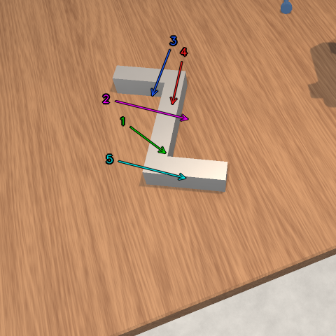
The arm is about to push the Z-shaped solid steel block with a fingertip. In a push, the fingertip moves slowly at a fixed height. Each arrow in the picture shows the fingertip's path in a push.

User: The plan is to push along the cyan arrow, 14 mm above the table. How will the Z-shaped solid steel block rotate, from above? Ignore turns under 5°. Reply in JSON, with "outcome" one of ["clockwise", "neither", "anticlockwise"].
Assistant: {"outcome": "anticlockwise"}
